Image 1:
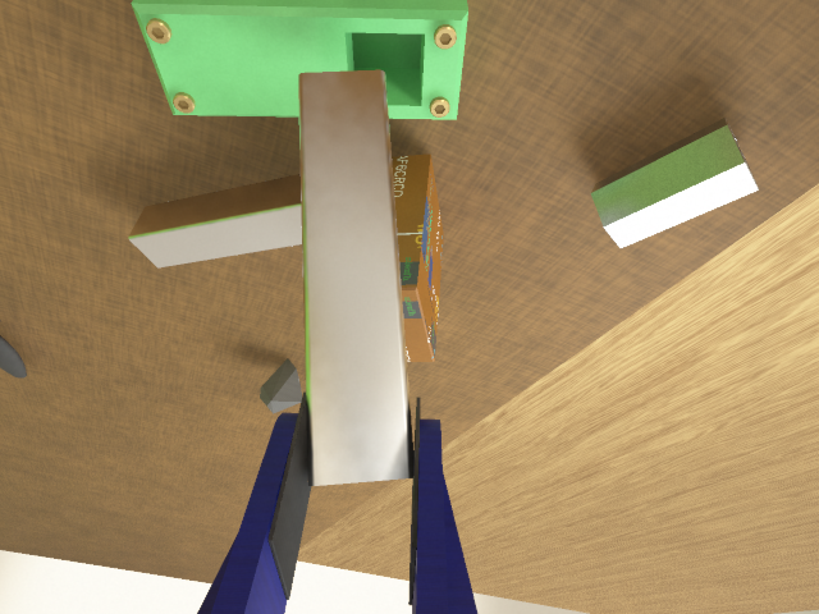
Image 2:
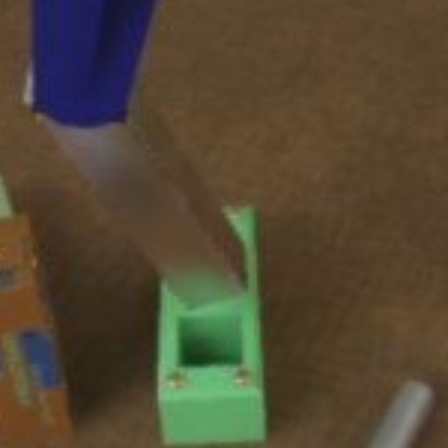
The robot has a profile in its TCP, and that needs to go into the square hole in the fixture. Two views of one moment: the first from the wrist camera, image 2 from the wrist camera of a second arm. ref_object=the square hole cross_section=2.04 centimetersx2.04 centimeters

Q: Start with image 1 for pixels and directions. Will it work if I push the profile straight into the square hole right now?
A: No. Swing the profile's back end 6.6° left and 21.0° closer to the camera, pivoting on its tip. Move the profile 10 mm right and 2 mm farther from the camera. Then guide it straight in.
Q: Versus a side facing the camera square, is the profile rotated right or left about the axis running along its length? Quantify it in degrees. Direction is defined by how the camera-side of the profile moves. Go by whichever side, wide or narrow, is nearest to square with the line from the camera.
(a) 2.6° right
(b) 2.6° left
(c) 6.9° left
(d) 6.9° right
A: b
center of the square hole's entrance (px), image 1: (385, 71)
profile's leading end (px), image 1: (344, 99)
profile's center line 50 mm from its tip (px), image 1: (354, 295)
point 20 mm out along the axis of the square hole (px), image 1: (384, 115)
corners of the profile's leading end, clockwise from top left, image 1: (296, 72), (385, 69), (385, 122), (309, 125)
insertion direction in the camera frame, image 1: [-0.01, -0.80, 0.59]
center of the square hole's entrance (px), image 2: (209, 340)
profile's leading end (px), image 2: (215, 276)
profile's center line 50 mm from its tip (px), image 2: (137, 167)
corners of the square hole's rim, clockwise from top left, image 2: (176, 317), (241, 314), (244, 364), (175, 368)
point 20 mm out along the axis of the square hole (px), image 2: (205, 295)
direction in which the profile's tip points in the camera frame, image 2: [0.37, 0.49, 0.79]
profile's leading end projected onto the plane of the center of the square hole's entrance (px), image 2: (218, 316)
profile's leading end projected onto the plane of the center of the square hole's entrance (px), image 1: (349, 60)
